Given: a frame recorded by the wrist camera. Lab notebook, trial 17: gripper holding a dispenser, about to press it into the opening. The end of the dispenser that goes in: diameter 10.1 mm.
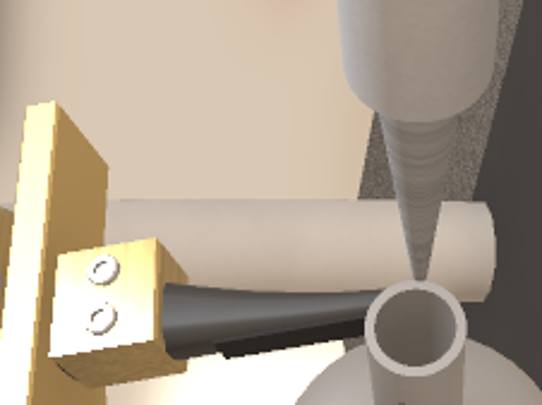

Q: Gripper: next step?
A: Move the dispenser 0.9 mm to the left and 7.0 mm nearer to the camera. Then guide it straight in.
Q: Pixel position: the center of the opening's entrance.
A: x=415, y=327
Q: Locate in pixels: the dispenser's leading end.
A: x=419, y=275
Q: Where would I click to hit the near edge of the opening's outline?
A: x=416, y=366
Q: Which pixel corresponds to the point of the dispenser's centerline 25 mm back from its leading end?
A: x=419, y=190
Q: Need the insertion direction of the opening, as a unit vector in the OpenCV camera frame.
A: [0.01, 0.59, 0.81]
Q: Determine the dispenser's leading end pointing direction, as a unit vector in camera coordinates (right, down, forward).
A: [0.00, 0.57, 0.82]
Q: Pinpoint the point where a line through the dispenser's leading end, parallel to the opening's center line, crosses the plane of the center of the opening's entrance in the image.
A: x=420, y=280
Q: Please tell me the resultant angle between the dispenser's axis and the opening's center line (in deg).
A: 1.4°
